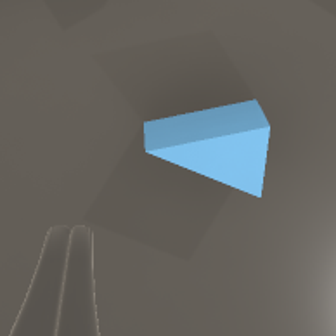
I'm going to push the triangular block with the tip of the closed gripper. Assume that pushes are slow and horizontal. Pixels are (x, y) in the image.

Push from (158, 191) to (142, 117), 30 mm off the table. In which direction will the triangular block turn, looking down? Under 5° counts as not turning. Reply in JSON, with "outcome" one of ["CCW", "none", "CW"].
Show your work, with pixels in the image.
In the image, it goes mostly up.
The center of mass is at (220, 143). Projected to the push's height, it's at (223, 153).
The push's line passes left of the center of mass.
Pushing up, left of the center of mass, turns it clockwise.
Answer: {"outcome": "CW"}
